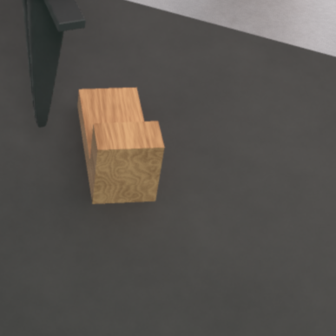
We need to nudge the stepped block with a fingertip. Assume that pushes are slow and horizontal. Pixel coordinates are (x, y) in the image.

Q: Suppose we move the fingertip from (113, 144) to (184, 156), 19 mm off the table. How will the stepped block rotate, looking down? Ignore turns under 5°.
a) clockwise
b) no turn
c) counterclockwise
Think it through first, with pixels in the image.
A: In the image, it goes mostly right.
The center of mass is at (118, 146).
The push's line passes through the center of mass.
Pushing right, through the center of mass, slides it with almost no turn.
Answer: b
